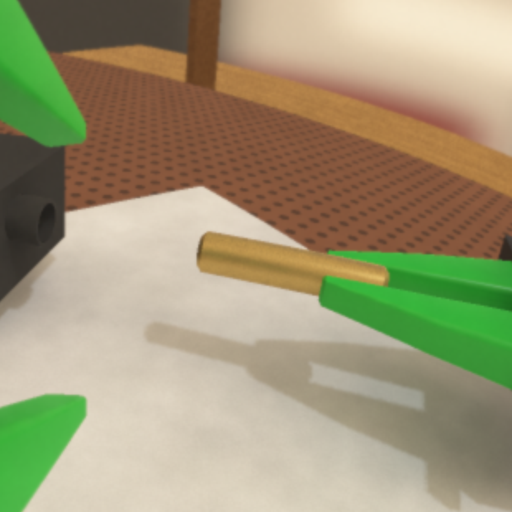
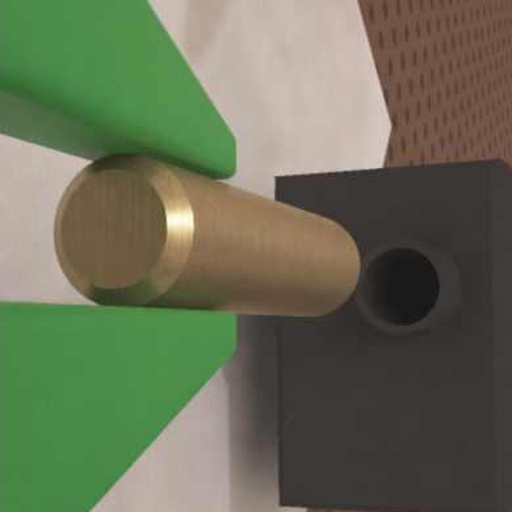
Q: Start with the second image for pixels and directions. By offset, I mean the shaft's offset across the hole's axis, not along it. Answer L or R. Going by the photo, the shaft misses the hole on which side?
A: R
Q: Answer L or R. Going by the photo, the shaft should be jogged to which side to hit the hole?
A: L
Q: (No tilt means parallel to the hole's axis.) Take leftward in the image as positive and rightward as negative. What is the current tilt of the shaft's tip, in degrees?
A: 2°
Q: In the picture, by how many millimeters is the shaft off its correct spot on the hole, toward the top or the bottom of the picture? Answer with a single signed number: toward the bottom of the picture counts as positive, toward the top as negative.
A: -1.2 mm
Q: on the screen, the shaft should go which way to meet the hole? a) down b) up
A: a
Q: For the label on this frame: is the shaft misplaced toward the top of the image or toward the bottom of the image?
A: Top
